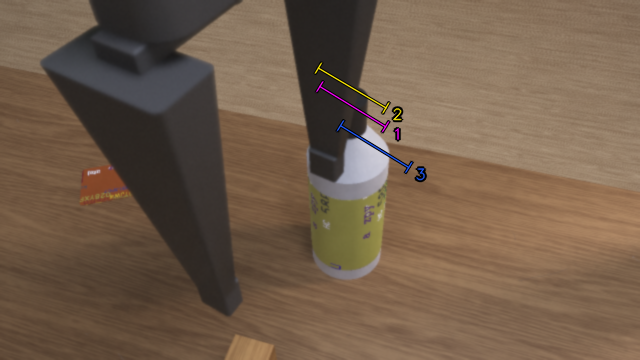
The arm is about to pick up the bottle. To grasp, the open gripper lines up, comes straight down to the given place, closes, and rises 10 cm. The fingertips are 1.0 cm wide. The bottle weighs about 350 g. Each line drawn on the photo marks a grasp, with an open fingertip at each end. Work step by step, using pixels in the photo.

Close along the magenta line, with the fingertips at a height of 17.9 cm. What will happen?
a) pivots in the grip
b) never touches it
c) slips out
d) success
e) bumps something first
Open fingertips: (319, 86) and (385, 126)
Way in: clear.
The fingers overlap it by 0.7 cm from their tips.
Width at the pads: 2.7 cm
Once gripped, the pads press on it head-on.
Weight: about 350 g
Center of mass: (347, 198), 0.2 cm horizontally from the middle of where it's gripped
The pads can hold that.
Answer: d
